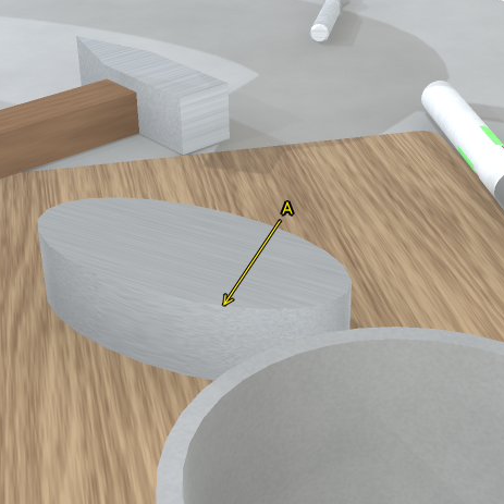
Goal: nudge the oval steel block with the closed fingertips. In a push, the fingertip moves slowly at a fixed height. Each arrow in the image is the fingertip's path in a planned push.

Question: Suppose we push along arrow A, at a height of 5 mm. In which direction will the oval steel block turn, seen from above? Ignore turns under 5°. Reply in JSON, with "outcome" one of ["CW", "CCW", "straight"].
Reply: {"outcome": "CW"}
